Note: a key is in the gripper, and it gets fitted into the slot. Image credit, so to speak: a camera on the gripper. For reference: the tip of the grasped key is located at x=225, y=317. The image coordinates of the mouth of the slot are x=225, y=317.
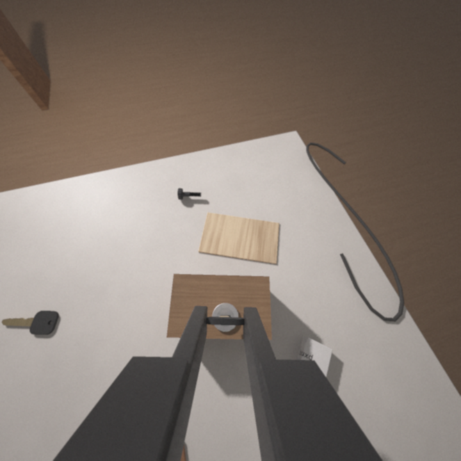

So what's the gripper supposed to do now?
It's lined up and straight, so push it straight in.
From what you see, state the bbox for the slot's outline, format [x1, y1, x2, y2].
[220, 315, 230, 318]
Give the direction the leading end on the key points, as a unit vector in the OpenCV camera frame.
[-0.02, 0.33, 0.94]
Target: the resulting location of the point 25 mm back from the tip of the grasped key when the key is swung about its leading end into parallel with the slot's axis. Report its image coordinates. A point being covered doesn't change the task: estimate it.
x=225, y=319
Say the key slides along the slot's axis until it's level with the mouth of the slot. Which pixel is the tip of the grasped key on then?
x=225, y=316
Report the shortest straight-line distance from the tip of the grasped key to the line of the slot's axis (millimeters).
0.1
